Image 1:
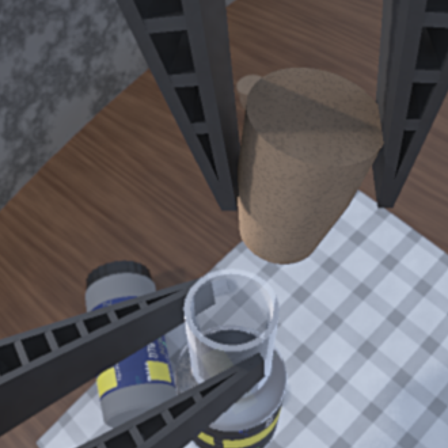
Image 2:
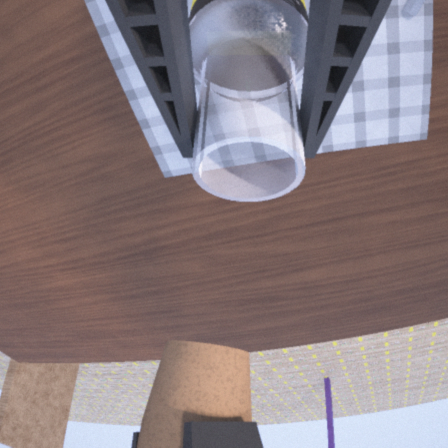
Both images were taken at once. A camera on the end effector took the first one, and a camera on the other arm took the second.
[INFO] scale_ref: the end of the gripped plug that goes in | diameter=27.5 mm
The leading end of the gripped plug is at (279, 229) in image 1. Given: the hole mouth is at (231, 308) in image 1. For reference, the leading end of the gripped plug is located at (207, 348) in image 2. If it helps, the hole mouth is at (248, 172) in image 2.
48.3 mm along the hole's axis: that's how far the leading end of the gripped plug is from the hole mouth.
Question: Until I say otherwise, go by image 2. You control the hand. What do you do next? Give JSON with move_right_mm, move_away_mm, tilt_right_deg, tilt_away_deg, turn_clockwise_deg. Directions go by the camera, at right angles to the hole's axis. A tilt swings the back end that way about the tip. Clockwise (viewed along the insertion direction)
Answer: {"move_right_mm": 9.9, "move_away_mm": -8.3, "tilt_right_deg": 6, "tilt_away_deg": -2, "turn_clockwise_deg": 0}
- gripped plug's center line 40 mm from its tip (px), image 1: (315, 119)
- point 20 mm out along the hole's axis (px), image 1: (232, 274)
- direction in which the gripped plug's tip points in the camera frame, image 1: [-0.24, 0.49, 0.84]
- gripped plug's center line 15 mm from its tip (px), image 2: (200, 405)
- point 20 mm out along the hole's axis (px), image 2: (248, 236)
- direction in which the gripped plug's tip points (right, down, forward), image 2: [0.11, -0.89, 0.45]
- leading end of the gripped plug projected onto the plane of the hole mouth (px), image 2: (214, 187)
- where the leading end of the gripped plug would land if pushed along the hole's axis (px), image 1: (267, 321)

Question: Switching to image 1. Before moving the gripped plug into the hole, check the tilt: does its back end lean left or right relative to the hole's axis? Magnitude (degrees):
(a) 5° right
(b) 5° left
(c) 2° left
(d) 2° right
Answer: a

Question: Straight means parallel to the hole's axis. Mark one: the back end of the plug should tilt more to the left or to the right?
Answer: left
